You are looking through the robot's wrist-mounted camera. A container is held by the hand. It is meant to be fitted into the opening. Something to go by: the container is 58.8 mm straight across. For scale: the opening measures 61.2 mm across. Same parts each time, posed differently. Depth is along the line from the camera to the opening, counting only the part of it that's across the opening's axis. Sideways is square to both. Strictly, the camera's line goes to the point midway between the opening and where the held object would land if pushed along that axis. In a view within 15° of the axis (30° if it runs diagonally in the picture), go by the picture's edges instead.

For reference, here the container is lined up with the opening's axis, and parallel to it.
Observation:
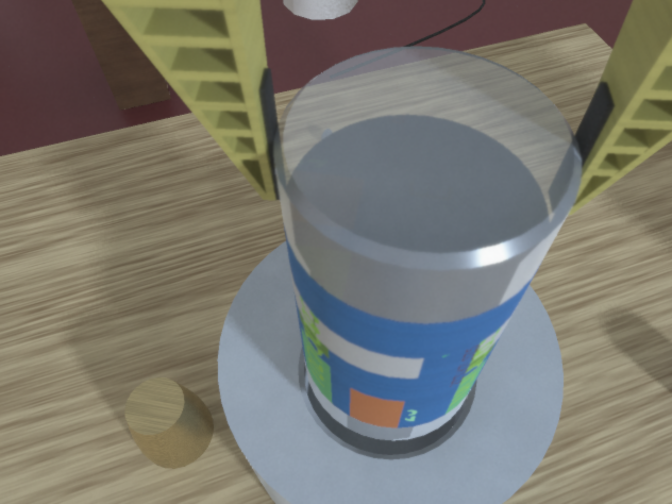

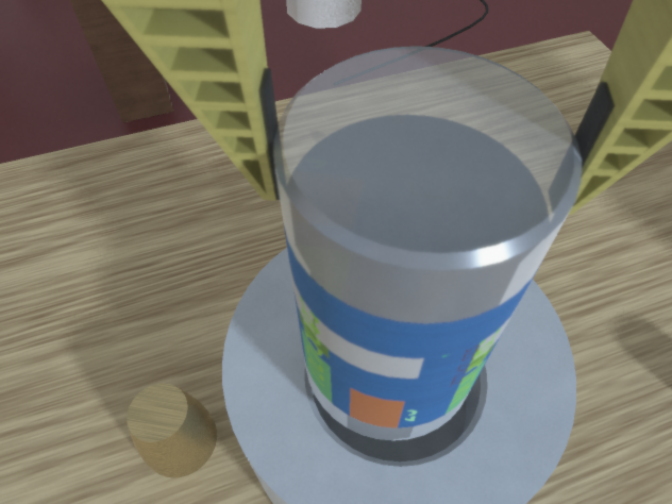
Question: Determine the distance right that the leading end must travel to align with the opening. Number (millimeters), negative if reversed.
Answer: 3.2
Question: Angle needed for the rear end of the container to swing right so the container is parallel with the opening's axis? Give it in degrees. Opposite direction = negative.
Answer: 0
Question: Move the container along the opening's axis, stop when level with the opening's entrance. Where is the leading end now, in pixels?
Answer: (387, 363)
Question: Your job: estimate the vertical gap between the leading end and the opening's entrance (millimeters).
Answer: 5.8

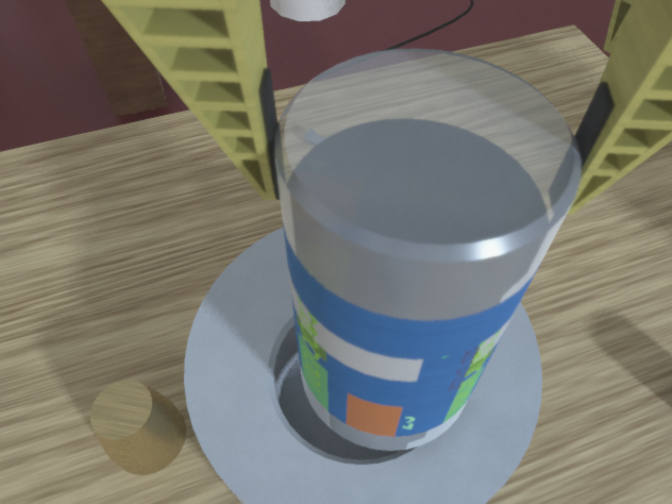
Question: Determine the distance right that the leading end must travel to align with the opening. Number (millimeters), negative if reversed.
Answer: -8.9
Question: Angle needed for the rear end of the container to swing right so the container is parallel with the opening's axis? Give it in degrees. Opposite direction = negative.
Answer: -1
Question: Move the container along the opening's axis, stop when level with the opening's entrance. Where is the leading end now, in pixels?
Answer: (384, 369)
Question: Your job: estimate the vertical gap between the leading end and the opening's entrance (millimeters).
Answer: 3.2

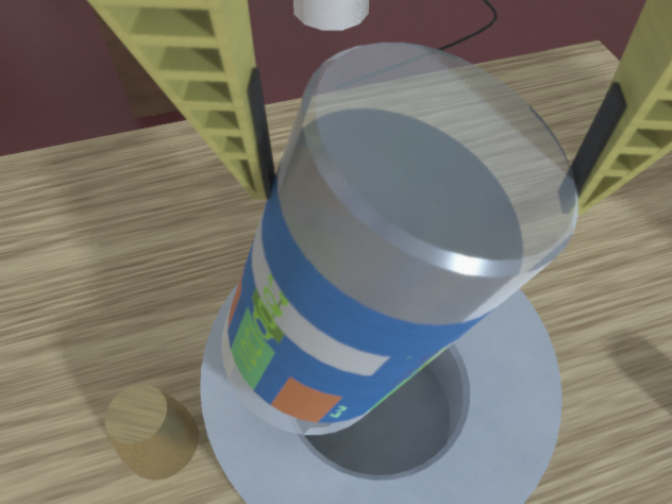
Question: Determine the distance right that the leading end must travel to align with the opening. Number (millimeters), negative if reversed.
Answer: 24.4
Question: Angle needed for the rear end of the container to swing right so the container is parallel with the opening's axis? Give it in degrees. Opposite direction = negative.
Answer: -18
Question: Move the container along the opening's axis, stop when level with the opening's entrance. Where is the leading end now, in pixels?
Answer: (308, 360)
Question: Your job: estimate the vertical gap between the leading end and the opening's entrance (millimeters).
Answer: 8.8

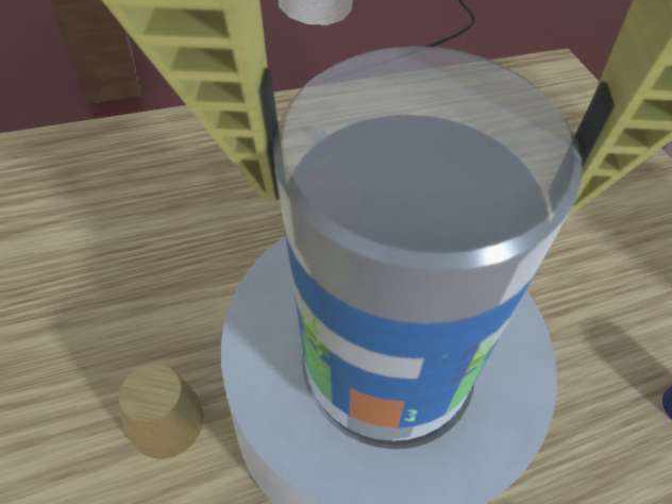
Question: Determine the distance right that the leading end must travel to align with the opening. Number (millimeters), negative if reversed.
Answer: 0.5
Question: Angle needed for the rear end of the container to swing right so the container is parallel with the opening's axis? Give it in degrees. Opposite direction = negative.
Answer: 4
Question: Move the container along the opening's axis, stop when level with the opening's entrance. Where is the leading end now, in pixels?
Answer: (384, 369)
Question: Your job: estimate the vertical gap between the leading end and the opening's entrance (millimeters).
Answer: 11.1

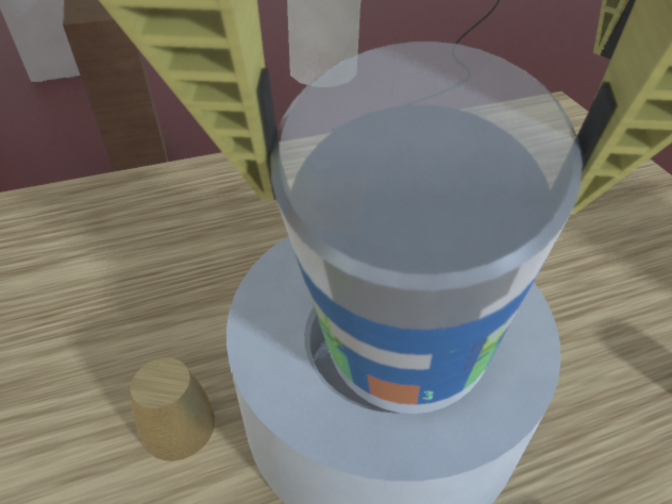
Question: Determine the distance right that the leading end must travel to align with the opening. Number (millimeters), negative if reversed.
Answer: -6.7
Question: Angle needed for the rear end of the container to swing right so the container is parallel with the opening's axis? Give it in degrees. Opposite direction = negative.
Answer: 2
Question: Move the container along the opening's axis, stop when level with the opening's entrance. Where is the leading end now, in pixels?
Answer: (406, 346)
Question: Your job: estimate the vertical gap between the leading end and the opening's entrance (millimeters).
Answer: 9.1

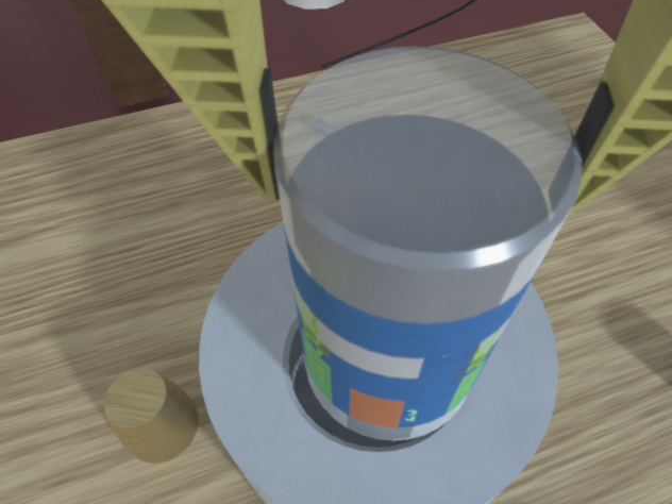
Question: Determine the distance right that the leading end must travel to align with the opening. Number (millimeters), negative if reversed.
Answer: -4.8
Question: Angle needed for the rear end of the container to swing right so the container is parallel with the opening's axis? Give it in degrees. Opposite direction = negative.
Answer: 0
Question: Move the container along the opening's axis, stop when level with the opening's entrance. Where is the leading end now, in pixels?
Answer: (388, 357)
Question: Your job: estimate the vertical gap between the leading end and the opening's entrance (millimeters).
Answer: 0.2

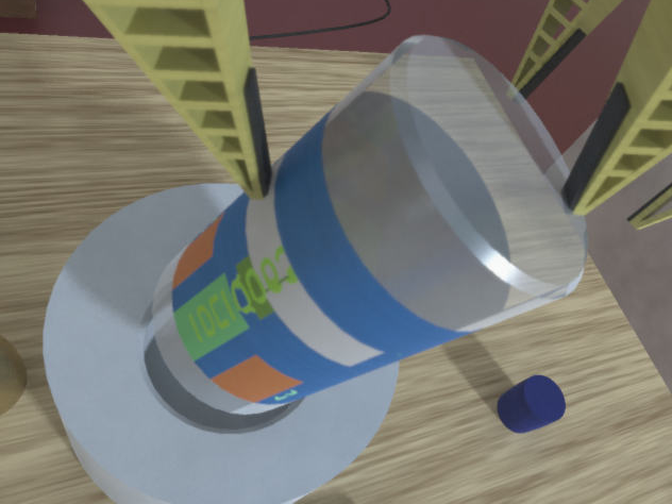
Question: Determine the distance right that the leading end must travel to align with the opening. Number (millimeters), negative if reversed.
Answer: 0.8
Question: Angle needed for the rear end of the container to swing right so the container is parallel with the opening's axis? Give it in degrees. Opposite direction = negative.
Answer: -20
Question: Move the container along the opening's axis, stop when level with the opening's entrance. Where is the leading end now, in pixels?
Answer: (229, 347)
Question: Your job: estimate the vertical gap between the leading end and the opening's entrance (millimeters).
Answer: 20.6
